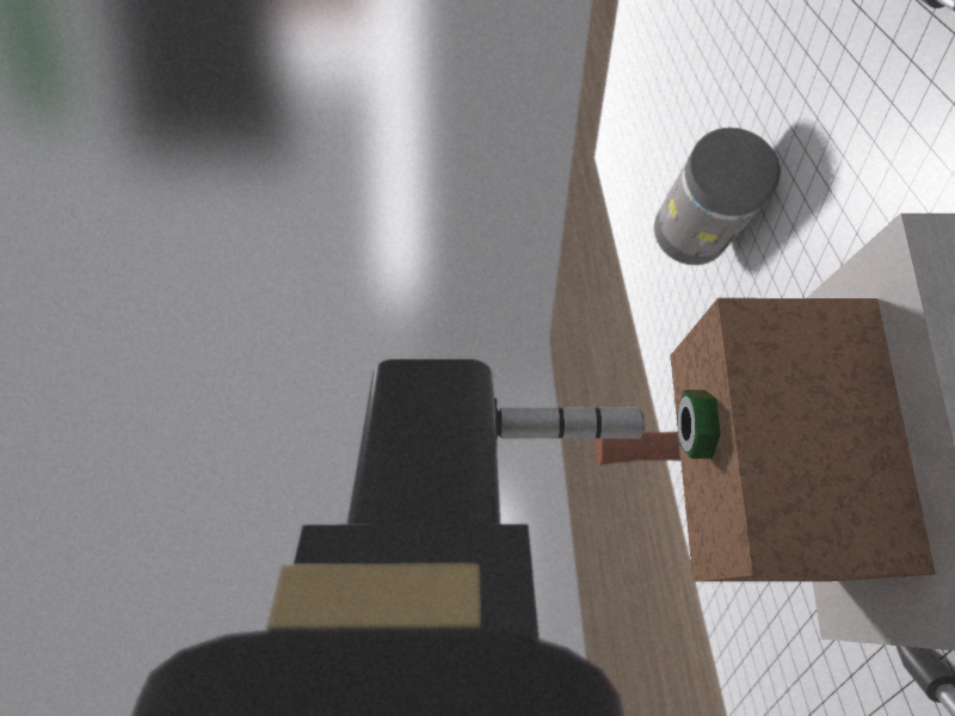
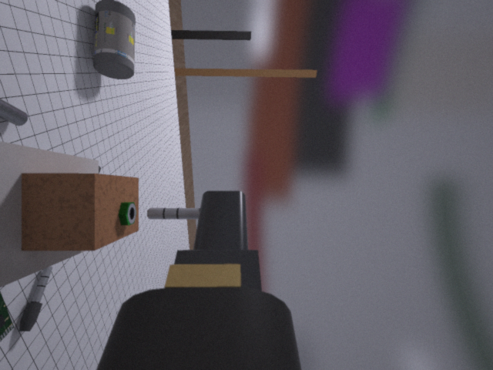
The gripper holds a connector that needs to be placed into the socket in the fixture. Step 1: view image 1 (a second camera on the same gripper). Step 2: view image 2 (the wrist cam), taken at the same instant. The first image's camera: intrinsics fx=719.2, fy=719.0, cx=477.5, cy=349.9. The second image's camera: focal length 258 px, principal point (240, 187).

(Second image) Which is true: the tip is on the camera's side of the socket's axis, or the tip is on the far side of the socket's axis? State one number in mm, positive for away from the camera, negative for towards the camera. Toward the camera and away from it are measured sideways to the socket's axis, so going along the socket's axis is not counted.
+0.1
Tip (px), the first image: (642, 423)
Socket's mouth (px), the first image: (686, 423)
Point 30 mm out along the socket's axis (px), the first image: (540, 423)
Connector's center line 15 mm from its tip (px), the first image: (569, 423)
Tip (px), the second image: (148, 213)
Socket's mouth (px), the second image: (132, 213)
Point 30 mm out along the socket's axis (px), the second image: (185, 213)
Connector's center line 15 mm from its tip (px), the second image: (174, 213)
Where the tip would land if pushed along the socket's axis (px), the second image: (132, 213)
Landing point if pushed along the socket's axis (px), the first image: (686, 423)
